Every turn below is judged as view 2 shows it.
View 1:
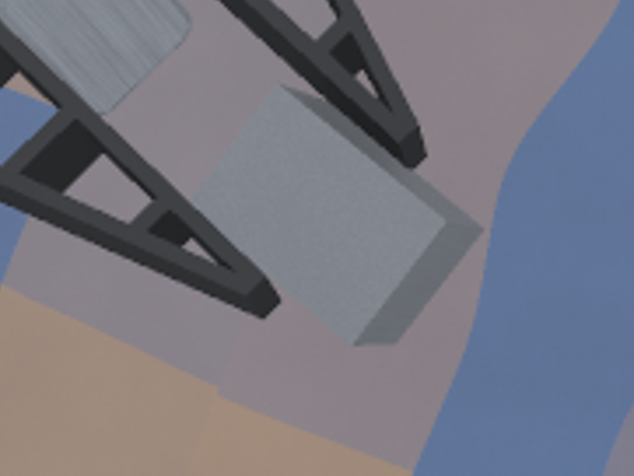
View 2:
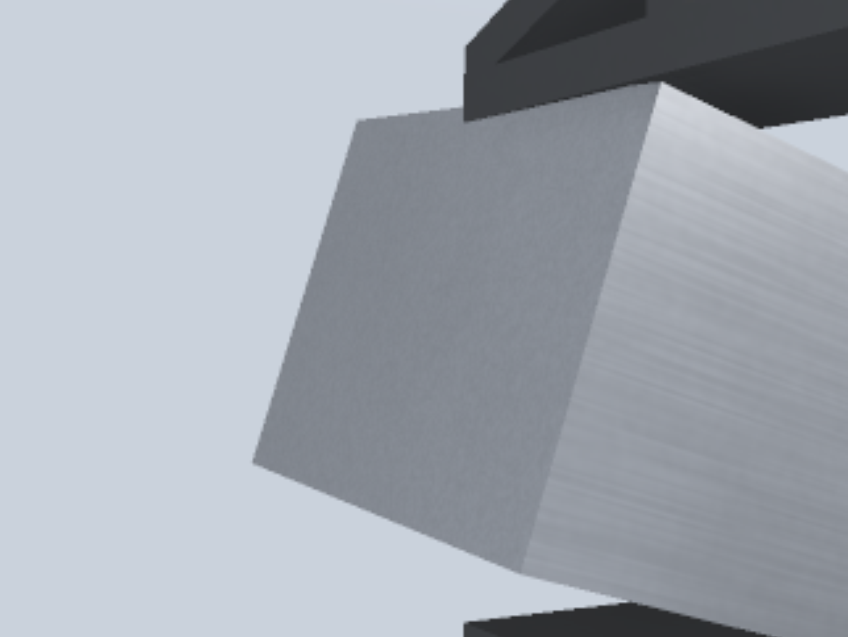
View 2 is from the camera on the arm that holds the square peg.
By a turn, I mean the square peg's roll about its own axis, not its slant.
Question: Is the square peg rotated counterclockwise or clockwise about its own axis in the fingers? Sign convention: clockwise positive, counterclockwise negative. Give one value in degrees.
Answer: 17
